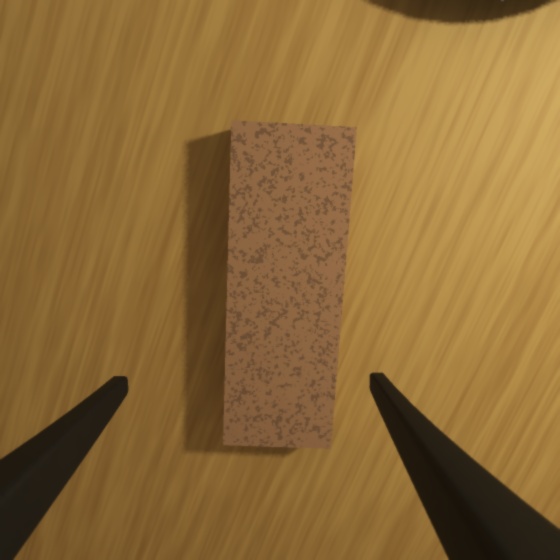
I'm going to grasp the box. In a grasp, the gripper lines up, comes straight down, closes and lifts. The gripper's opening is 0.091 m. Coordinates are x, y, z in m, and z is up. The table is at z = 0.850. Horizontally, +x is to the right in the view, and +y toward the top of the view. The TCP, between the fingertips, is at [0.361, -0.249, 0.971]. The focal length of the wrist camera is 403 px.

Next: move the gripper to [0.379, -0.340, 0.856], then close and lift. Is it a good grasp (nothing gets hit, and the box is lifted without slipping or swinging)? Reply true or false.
true

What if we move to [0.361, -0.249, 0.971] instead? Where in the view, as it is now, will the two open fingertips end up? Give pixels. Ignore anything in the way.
[128, 382] and [369, 379]

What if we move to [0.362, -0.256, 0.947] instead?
[150, 374] and [358, 372]
